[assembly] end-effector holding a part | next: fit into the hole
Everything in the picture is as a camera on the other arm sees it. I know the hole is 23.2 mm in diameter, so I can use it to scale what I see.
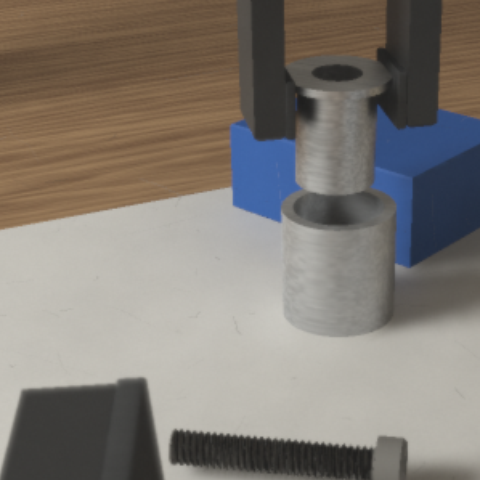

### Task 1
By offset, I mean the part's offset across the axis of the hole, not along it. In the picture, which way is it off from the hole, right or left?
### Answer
left
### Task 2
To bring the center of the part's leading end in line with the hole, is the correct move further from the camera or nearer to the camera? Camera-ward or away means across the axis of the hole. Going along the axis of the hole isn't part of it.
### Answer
Nearer
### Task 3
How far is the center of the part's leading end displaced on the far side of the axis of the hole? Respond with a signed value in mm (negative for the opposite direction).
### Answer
3.9
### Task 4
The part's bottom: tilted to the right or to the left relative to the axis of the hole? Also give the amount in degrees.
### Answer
1° left
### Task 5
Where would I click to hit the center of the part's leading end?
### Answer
(334, 179)
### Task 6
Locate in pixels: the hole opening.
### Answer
(338, 206)
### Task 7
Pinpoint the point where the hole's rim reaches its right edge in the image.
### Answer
(384, 206)
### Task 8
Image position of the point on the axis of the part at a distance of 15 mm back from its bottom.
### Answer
(336, 123)
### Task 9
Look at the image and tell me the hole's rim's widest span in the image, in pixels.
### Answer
92
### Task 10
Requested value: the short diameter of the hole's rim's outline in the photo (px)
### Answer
37
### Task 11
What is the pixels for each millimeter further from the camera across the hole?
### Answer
1.6
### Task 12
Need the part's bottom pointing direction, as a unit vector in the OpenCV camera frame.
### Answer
[0.01, 0.87, 0.49]
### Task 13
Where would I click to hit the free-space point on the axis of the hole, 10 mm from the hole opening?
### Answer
(338, 169)
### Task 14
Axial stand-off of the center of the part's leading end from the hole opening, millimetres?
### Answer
5.9 mm
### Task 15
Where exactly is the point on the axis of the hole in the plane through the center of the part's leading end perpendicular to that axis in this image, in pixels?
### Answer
(338, 185)
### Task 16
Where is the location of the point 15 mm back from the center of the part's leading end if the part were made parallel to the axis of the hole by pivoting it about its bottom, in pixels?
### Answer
(334, 122)
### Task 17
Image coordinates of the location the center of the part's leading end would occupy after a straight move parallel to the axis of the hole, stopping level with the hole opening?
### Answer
(334, 200)
